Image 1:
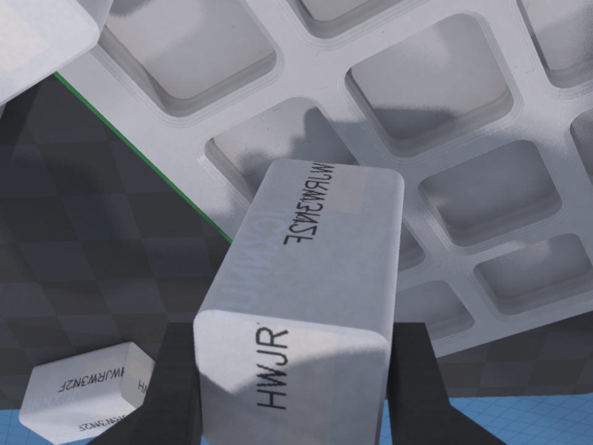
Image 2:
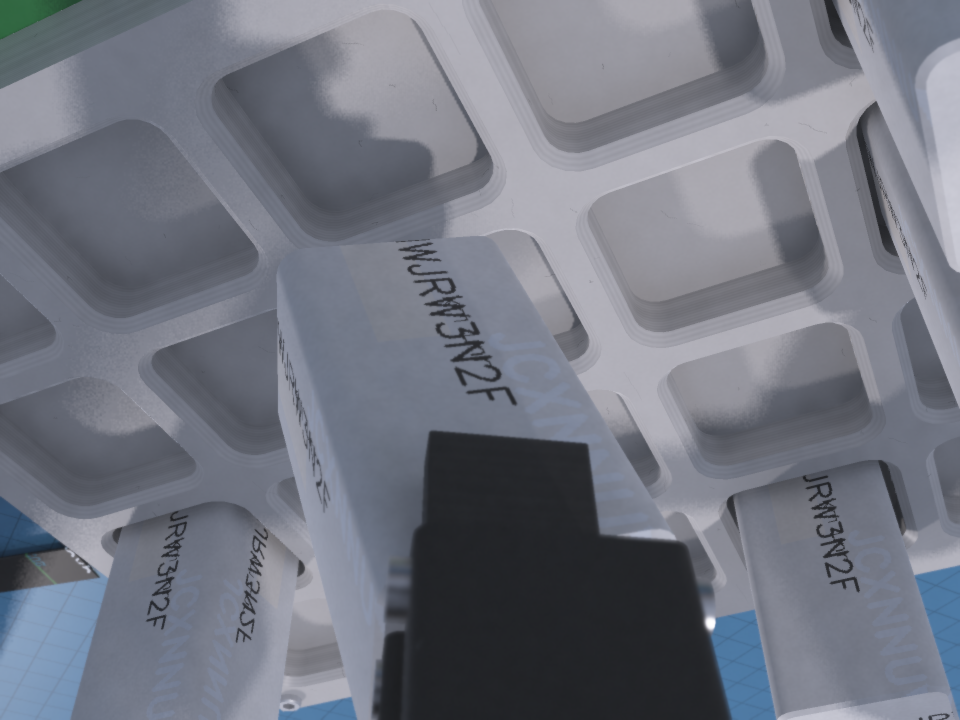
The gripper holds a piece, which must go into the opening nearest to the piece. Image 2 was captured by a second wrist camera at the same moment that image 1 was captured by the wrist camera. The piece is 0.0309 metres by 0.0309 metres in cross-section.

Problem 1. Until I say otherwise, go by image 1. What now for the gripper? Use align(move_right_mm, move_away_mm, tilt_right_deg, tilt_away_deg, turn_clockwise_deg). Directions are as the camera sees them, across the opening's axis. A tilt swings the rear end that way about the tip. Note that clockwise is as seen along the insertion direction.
align(-12.2, 6.8, 10, 17, -32)

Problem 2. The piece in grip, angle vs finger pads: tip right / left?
right
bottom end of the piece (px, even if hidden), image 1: [333, 221]
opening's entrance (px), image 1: [283, 166]
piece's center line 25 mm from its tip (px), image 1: [317, 282]
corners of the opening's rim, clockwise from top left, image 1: [194, 151], [304, 94], [369, 181], [266, 225]
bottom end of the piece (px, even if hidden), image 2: [385, 332]
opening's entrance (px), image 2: [355, 144]
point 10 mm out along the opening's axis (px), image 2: [349, 185]
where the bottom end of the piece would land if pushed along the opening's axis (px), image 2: [396, 211]
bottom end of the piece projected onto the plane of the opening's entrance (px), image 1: [329, 146]

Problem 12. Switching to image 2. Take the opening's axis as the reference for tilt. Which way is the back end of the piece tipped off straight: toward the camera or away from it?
The back end is tipped toward the camera.

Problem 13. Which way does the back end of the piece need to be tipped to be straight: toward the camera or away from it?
The back end needs to be tipped away from the camera.

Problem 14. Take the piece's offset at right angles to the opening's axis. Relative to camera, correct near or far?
Near

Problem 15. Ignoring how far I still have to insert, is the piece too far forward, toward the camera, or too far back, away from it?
It's too far back.
